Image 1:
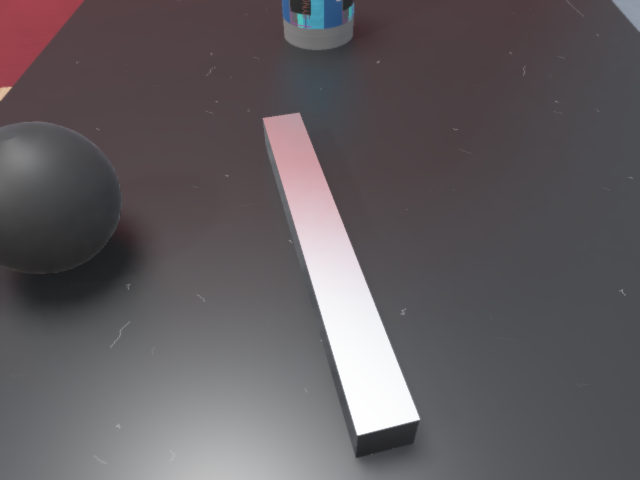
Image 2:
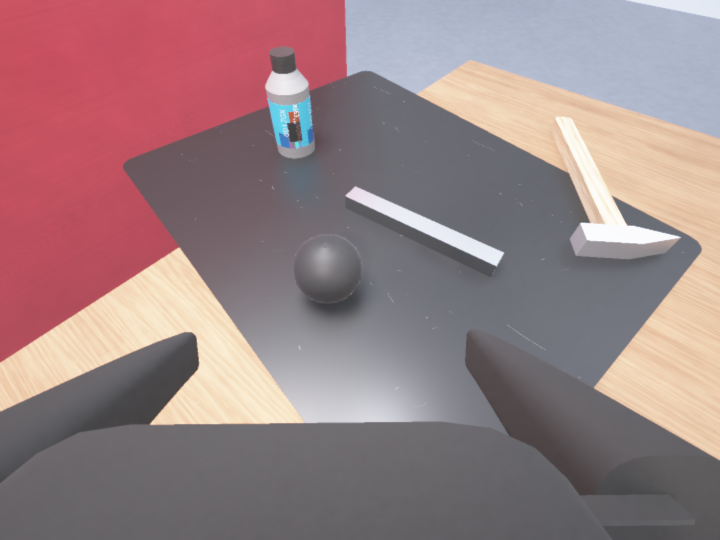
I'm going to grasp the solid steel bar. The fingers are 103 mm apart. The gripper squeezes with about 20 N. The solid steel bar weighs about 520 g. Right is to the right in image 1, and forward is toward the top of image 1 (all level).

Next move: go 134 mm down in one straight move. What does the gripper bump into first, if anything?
Nothing
